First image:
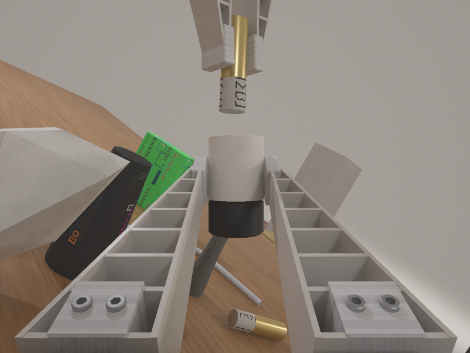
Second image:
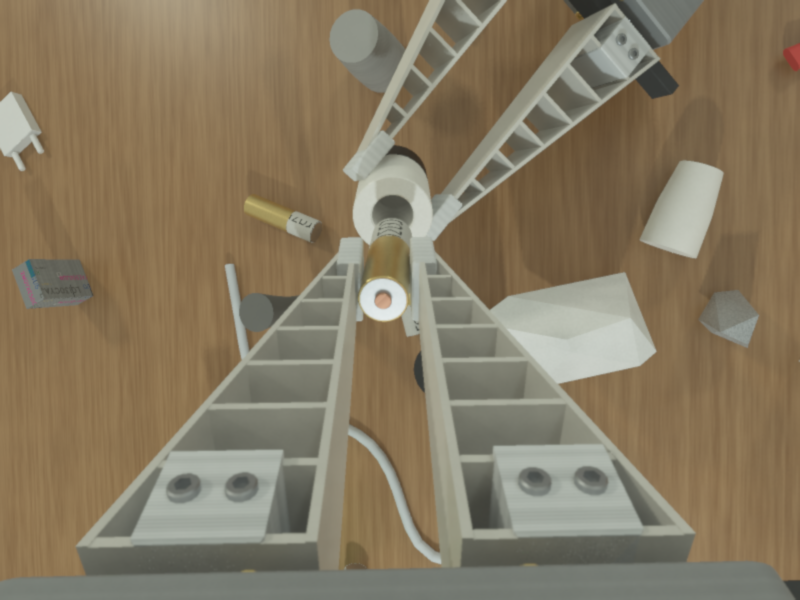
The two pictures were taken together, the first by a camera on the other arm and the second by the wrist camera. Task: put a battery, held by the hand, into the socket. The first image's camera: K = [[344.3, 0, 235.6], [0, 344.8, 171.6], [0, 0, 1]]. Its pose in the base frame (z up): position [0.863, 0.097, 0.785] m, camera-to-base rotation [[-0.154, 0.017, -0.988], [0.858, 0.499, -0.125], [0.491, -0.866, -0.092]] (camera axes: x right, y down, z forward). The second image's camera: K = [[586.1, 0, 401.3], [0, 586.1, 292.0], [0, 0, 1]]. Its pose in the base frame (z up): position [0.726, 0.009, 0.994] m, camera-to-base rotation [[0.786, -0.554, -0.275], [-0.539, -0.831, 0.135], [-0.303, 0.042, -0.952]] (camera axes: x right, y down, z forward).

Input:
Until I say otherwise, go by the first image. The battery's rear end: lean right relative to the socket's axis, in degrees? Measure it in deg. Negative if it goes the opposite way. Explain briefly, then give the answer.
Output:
Leading end at (232, 112)
50 mm back along its center line: (235, 20)
If it were straight, that would be at (232, 19)
The difference has a component of 3.6 px right
At about 1.84 px/mm, that's 3.6 / 1.84 = 2.0 mm
Its rear end leans asin(2.0 / 50) = 2° that way, so its leading end points left
Final answer: +2
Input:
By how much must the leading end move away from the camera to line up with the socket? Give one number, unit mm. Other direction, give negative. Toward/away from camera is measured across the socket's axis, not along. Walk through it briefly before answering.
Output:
The first image: leading end at (232, 112), socket at (236, 136)
The second image: leading end at (392, 237), socket at (392, 215)
Let g be the gap along the axis, d the offset away from the first image's camera, and s the offset to the right in the first image
s ≈ -2.1 mm
In the first image it looks 13.4 mm out along the axis: 1.0 g - 0.08 d = 13.4
In the second image it looks 7.5 mm out along the axis: 0.33 g + 0.72 d - 0.62 s = 7.5
Solving: g = 13.6 mm, d = 2.4 mm
Final answer: -2.4
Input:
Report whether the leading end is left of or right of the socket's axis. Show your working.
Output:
Leading end at (232, 112), socket at (236, 136)
Gap along the axis ≈ 13.7 mm
Pushed straight in, it lands at (232, 137)
Its miss has a component of 3.9 px left
Scale that way ≈ 1.84 px/mm
Offset = 3.9 / 1.84 = 2.1 mm
Final answer: Left
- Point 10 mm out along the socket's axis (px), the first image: (236, 118)
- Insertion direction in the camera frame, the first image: [0.00, 1.00, 0.02]
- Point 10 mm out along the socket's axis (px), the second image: (392, 224)
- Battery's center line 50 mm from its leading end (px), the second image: (383, 299)
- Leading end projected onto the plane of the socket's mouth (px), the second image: (392, 223)
